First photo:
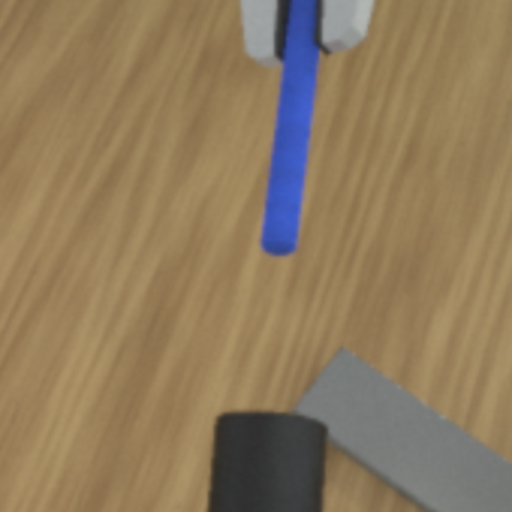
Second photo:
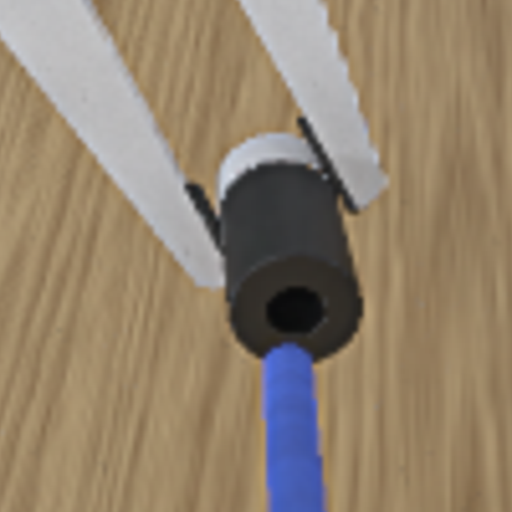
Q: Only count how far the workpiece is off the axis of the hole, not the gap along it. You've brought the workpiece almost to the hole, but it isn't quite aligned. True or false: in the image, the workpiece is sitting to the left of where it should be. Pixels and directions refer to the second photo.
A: True

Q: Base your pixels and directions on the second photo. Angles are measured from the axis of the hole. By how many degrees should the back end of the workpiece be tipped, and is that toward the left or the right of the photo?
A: 3°, toward the right.

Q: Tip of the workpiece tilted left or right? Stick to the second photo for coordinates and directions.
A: Right

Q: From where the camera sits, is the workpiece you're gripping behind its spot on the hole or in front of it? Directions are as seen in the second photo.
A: In front
